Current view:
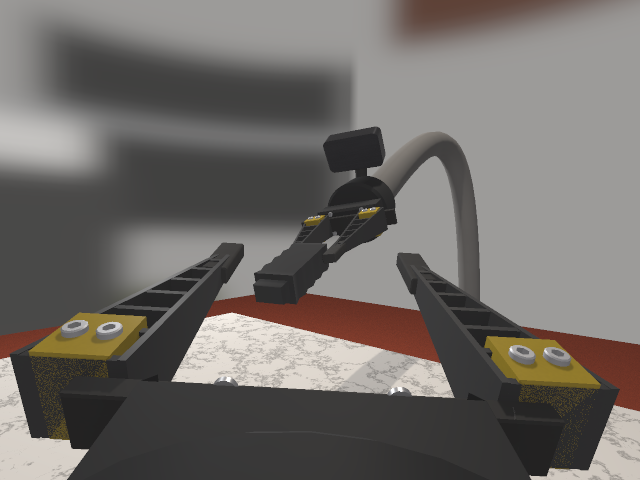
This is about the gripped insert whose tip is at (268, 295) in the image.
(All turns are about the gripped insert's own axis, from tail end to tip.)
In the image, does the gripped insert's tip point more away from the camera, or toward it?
Toward
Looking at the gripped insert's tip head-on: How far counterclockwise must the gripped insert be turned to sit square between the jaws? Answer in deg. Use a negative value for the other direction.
+7
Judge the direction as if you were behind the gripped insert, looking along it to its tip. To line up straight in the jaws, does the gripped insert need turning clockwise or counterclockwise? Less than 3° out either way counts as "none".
Clockwise
